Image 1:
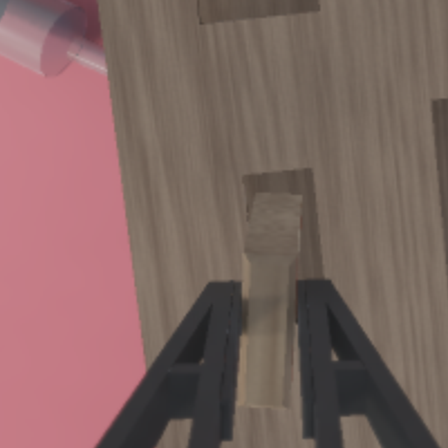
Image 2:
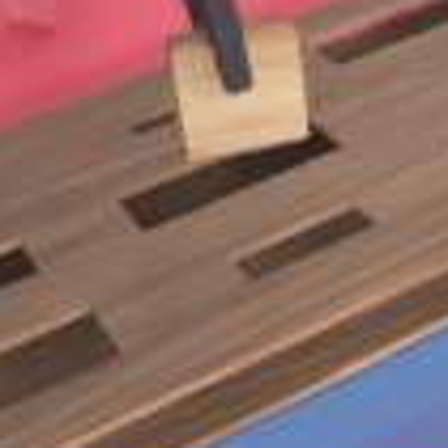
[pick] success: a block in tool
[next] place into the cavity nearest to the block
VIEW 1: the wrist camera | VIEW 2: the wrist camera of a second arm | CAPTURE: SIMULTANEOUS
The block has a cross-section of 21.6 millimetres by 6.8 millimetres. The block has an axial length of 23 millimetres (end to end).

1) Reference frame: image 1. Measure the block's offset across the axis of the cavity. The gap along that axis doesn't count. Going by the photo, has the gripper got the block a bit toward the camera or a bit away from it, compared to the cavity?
A bit toward the camera, 5.4 mm.
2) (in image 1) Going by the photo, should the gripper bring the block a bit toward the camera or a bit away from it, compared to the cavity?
A bit away from the camera, 5.4 mm.
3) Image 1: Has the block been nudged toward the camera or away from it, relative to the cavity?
Toward it
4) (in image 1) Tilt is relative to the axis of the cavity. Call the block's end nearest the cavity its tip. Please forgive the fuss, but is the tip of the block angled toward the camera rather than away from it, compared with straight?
Yes
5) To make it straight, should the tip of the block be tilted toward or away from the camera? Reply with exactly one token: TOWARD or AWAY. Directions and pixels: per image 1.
AWAY
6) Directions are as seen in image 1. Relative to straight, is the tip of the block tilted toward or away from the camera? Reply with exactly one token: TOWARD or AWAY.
TOWARD
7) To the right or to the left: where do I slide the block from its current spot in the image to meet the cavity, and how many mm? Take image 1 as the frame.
To the right, 1.4 mm
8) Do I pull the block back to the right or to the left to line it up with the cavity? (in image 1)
right
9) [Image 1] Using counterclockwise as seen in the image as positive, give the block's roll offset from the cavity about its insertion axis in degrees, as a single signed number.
-9
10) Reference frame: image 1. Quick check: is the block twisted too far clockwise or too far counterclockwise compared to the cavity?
clockwise
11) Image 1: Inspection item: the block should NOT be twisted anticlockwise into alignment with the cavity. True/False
False
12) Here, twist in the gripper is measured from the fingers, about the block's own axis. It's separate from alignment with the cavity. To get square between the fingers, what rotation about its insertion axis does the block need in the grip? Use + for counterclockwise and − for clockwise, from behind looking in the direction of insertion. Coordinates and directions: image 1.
3°
